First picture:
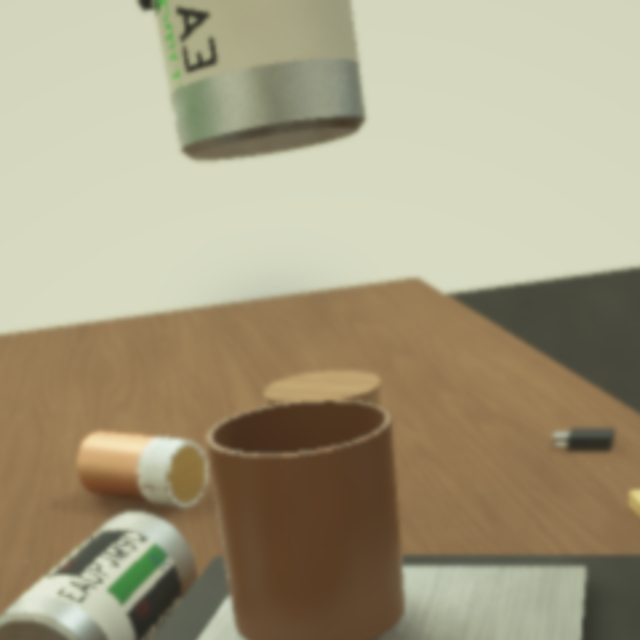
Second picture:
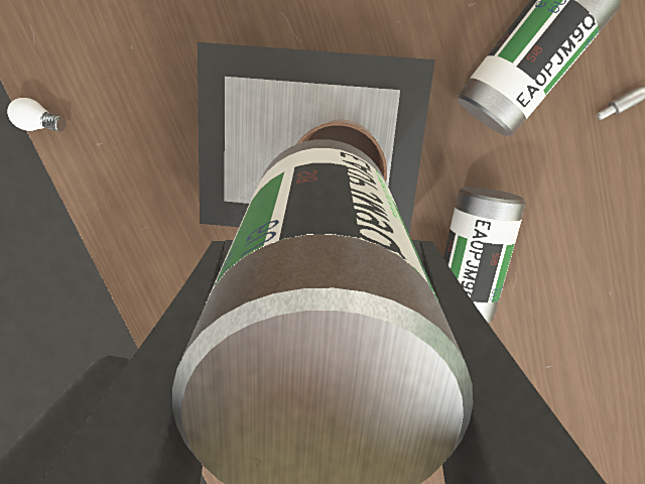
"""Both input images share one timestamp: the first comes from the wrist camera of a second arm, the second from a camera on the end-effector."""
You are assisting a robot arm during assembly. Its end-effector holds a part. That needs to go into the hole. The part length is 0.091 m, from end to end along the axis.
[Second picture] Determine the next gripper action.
Tilt the part's back end 4.3° left and 8.3° toward the top of the picture, pivoting on its leading end. Shift the part 2 mm right. Then slide it straight in.
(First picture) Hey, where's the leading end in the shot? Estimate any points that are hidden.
[274, 144]
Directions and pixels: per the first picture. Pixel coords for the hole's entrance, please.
[298, 425]
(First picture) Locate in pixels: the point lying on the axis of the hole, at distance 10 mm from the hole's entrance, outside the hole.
[294, 388]
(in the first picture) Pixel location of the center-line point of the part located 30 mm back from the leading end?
[252, 4]
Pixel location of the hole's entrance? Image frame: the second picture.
[336, 174]
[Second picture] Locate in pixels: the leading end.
[322, 203]
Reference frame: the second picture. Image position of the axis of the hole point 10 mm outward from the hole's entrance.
[336, 177]
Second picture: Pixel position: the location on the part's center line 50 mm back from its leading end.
[322, 279]
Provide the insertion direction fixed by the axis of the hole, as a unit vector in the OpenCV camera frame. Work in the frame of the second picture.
[0.08, -0.30, 0.95]
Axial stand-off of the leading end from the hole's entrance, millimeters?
68 mm
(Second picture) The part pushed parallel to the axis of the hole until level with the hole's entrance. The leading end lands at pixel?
[333, 174]
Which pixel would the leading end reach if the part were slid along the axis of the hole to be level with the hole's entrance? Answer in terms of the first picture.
[305, 425]
